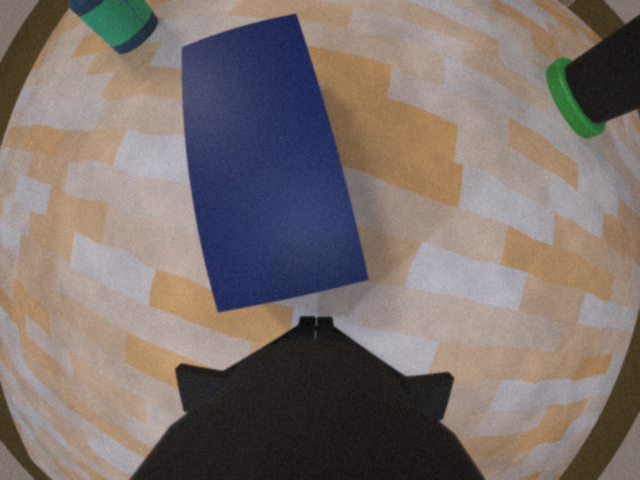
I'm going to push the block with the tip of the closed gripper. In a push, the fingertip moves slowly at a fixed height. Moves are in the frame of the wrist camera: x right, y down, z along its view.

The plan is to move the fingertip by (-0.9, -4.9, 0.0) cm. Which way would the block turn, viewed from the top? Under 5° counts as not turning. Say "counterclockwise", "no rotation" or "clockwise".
no rotation

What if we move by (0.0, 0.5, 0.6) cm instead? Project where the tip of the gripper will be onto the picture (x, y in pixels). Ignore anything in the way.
(316, 333)
